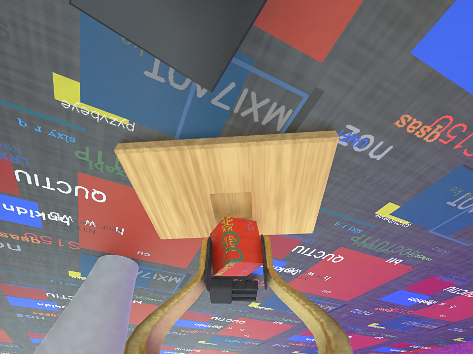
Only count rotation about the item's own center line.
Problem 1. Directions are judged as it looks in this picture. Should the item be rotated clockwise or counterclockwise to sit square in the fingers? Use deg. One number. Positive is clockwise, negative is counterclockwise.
-32
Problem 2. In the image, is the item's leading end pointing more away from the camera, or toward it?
Away
